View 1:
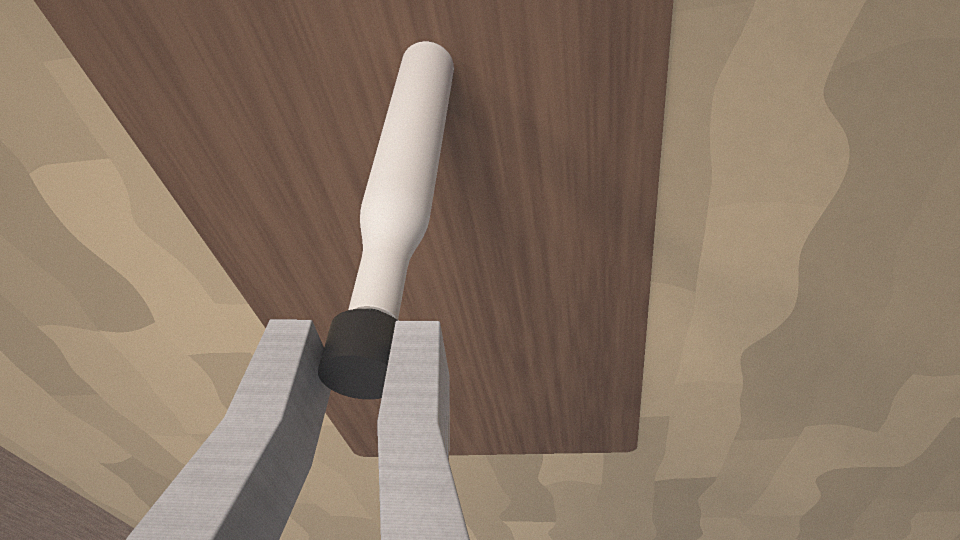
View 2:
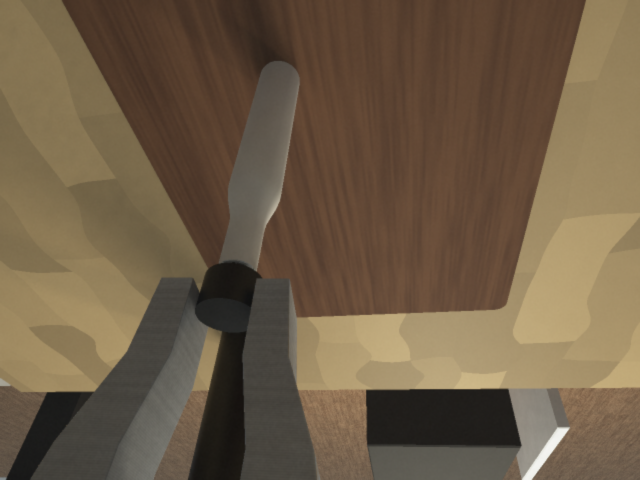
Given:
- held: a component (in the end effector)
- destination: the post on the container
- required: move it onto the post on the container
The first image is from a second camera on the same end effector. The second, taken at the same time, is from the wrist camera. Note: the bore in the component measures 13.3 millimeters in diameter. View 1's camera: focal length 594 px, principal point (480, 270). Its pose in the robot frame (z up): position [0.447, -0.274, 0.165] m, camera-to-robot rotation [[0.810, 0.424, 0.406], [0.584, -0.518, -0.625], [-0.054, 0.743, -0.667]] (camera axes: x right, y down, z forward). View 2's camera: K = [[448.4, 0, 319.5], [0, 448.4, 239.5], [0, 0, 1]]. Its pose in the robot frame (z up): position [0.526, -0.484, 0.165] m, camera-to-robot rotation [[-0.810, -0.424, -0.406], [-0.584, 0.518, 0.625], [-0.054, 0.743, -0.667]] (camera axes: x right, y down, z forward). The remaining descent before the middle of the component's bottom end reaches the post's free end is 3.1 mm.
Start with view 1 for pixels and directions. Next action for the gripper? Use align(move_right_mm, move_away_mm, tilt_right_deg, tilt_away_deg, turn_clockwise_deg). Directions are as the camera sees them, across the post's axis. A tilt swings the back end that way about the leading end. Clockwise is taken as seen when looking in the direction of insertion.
align(0.0, 0.1, 0, 0, 0)
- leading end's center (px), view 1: (369, 331)
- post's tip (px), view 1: (371, 321)
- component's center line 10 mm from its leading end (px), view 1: (361, 369)
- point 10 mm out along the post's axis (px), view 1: (363, 357)
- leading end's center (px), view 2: (234, 280)
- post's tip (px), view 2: (236, 272)
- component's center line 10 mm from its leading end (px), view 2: (228, 309)
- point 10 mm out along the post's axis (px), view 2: (230, 299)
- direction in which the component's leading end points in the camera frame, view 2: [0.06, -0.74, 0.67]
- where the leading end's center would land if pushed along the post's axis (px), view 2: (236, 272)
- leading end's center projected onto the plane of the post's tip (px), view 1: (372, 320)

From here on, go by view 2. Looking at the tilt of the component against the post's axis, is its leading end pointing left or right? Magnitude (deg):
0.0°

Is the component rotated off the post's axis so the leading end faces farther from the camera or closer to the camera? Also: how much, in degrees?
0.1° closer
